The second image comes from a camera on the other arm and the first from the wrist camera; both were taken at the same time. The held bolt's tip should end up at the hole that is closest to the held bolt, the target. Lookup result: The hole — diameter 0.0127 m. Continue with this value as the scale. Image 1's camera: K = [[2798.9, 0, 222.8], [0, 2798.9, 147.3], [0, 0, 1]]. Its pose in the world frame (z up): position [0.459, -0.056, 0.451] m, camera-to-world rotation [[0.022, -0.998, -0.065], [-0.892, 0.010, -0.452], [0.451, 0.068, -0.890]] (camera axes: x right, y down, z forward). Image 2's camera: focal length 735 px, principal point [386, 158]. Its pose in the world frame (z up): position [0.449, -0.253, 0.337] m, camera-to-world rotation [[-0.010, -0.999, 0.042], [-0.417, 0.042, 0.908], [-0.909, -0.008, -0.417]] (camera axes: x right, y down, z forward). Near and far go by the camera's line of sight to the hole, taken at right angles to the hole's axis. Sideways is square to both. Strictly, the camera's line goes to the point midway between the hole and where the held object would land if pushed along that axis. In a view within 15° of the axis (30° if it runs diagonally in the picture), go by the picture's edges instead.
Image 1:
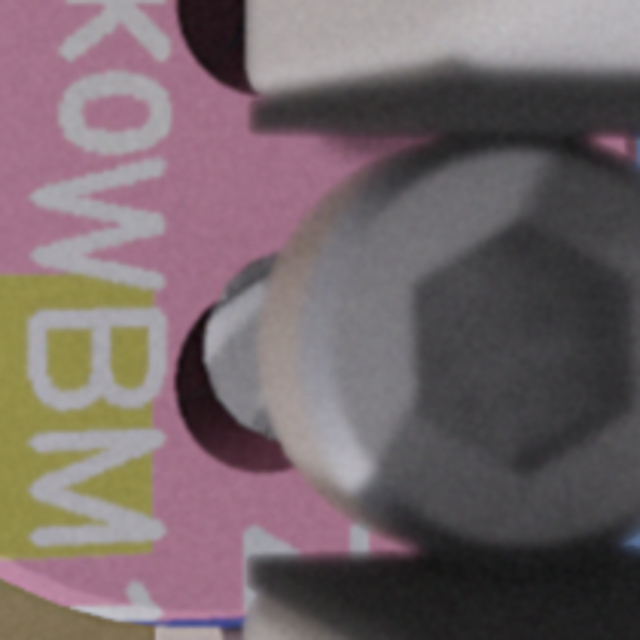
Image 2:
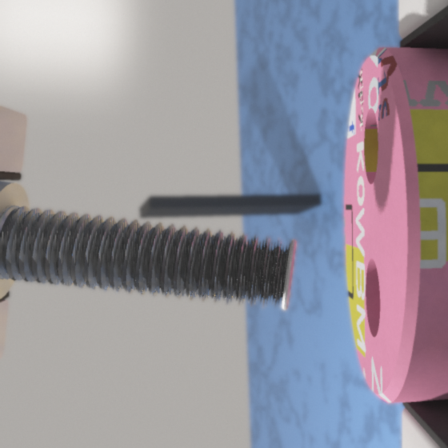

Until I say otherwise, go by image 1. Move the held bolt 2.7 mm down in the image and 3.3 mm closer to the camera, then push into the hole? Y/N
No. That move goes the wrong way. Tilt the held bolt's tail end 4° down in the image and 9° farther from the camera, pivoting on its leading end. Move the held bolt 2.7 mm down in the image and 3.3 mm farther from the camera. Then slide it straight in.
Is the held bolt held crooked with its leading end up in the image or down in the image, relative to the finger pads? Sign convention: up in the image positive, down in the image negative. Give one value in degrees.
-3
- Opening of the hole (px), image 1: [267, 378]
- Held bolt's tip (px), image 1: [298, 345]
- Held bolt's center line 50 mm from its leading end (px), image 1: [486, 346]
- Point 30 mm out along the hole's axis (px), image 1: [407, 458]
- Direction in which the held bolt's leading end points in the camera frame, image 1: [-0.14, 0.07, 0.99]
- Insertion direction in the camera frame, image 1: [-0.24, -0.07, 0.97]
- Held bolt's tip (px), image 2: [292, 274]
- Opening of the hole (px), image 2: [372, 297]
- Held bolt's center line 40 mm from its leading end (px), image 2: [39, 245]
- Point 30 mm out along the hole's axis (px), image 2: [183, 305]
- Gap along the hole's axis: 12.9 mm
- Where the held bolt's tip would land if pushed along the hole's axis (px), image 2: [370, 272]
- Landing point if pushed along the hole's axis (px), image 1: [245, 319]
